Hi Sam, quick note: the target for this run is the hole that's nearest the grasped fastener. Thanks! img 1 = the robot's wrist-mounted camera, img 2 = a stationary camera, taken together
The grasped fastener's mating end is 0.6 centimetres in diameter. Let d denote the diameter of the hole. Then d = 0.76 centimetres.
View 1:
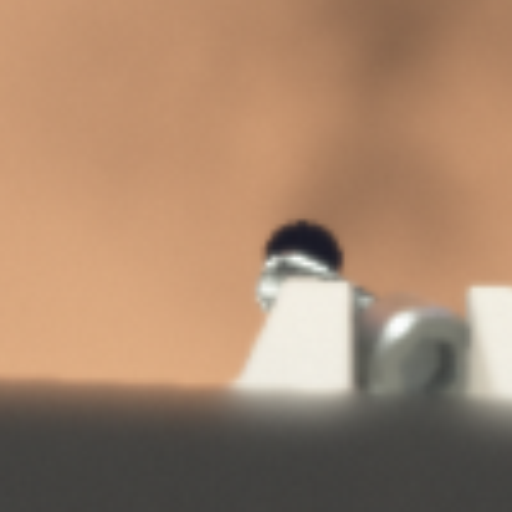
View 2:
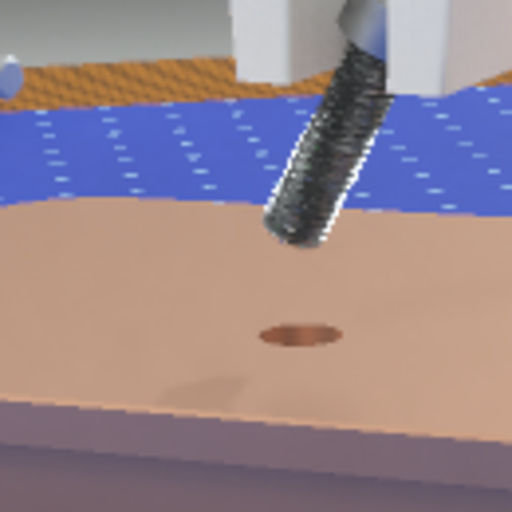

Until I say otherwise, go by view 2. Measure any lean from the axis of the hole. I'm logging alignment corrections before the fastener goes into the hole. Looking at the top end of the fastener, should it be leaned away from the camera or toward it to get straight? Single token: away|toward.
away

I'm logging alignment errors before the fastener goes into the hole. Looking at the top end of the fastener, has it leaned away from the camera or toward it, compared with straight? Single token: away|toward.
toward

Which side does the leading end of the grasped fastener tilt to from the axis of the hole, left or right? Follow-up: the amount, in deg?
24.7° left

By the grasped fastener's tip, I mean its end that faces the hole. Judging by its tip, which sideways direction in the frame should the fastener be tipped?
Right

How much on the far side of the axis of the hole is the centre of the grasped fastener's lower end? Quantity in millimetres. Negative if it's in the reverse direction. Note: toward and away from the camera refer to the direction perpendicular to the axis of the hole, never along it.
0.8
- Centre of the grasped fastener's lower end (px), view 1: (285, 285)
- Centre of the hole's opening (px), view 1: (302, 260)
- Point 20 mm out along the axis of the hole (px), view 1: (294, 328)
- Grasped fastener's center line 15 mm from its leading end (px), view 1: (366, 332)
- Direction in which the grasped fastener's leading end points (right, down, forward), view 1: [-0.44, -0.14, 0.89]
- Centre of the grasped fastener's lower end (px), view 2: (290, 233)
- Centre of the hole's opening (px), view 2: (301, 335)
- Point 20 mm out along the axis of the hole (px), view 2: (299, 113)
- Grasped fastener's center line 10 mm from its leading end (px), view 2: (337, 138)
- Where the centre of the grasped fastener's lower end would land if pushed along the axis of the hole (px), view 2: (290, 332)
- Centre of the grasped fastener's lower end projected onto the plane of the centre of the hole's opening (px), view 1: (289, 256)
